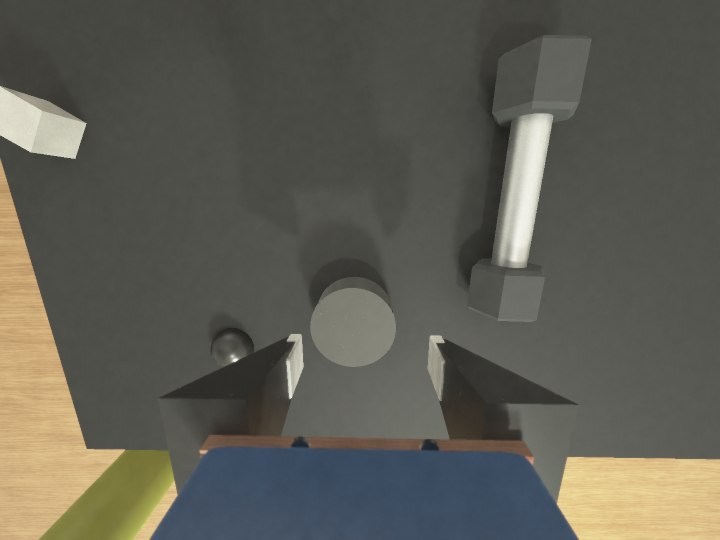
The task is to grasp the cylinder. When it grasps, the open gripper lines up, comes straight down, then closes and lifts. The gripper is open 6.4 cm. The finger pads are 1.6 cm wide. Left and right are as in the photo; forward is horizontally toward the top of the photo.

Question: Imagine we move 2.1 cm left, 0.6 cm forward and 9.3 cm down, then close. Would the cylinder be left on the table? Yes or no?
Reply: Yes
